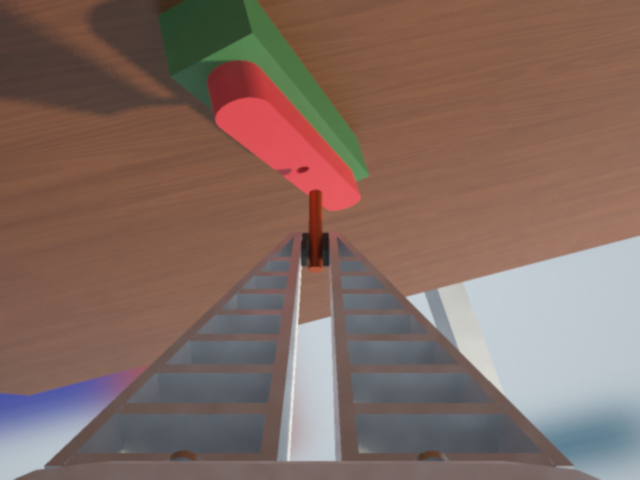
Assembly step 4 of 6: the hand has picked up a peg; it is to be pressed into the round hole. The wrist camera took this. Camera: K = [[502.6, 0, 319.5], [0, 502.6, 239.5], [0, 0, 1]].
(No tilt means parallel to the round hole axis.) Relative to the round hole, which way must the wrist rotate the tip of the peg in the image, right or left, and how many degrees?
Left, 14 degrees
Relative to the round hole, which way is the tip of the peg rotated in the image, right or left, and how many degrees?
Right, 14 degrees
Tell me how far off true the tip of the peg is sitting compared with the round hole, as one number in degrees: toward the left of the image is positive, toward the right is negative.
-14°
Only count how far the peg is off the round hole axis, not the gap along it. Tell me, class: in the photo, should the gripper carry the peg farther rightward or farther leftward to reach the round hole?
It should carry it farther leftward.
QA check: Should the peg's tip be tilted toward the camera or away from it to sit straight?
The tip should be tilted 9° toward the camera.
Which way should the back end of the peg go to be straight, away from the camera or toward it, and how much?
Away from the camera, 9 degrees.
